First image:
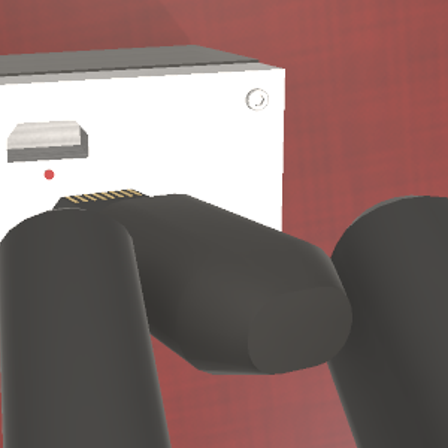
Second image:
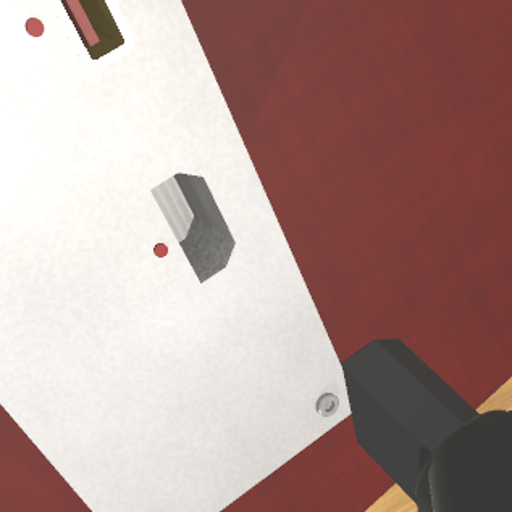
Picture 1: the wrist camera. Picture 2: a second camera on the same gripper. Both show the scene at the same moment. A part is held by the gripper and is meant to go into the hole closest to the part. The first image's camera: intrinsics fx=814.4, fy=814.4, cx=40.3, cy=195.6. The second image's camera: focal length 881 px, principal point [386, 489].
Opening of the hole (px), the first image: [47, 140]
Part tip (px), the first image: [96, 218]
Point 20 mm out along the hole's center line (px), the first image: [56, 161]
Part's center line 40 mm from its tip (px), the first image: [282, 320]
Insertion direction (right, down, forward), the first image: [-0.07, -0.24, 0.97]
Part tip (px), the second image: [374, 385]
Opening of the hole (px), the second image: [198, 224]
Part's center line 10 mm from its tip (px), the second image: [434, 444]
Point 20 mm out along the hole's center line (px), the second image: [266, 270]
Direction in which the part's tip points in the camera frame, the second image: [-0.63, -0.66, 0.40]
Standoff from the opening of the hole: 46.3 mm
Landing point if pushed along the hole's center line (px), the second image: [192, 254]
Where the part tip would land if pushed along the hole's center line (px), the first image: [64, 154]
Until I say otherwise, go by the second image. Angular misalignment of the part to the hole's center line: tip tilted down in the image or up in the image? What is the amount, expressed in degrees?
Up, 17.1 deg
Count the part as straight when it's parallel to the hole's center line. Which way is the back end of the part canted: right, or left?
It's canted right.
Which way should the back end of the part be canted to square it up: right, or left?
It should be canted left.
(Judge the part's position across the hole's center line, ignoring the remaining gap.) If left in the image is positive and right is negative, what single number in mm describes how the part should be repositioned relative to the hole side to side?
-1.6 mm
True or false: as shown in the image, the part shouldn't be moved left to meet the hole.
True
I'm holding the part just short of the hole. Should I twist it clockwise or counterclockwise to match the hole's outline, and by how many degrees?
Counterclockwise, 1.7 degrees.
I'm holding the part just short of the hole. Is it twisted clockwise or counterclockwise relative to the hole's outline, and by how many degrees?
Clockwise, 1.7 degrees.
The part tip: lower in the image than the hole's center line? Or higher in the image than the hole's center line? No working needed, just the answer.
Lower
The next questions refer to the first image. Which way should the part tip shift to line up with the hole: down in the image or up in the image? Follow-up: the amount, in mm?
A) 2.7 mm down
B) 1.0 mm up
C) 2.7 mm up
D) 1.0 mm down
C
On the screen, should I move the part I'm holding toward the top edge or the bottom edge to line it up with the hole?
top
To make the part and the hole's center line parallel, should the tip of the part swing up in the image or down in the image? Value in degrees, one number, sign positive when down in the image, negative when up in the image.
-0.5
